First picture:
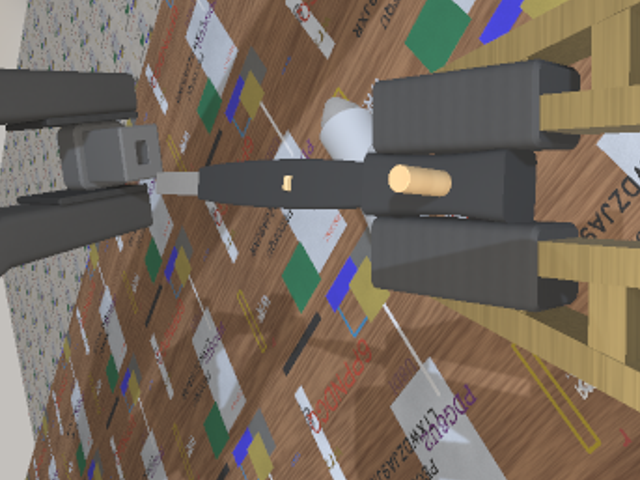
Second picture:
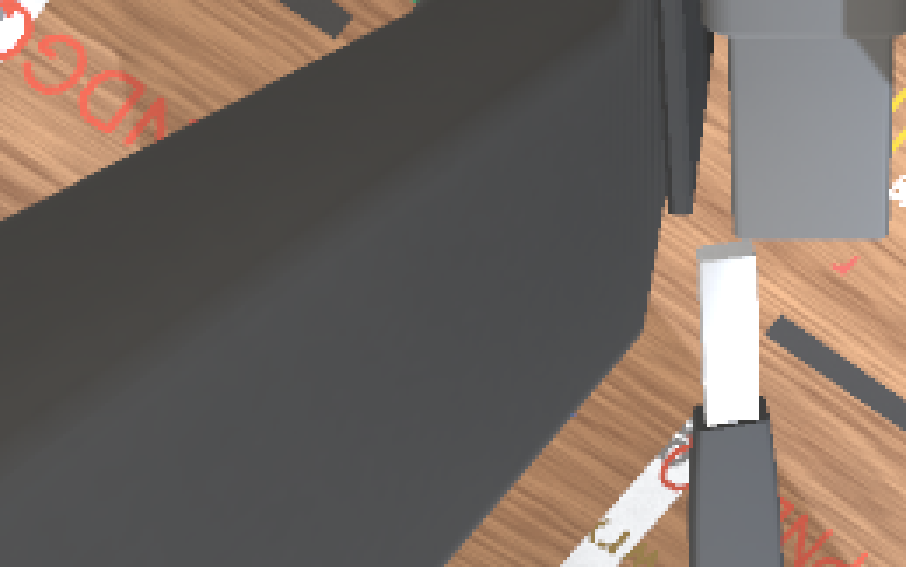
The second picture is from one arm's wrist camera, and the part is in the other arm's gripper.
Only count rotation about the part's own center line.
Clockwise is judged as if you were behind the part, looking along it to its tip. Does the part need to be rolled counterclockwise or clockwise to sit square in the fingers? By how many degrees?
counterclockwise, 4°
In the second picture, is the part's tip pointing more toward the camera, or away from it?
toward
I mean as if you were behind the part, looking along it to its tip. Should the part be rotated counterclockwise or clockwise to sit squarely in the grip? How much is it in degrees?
counterclockwise, 4°
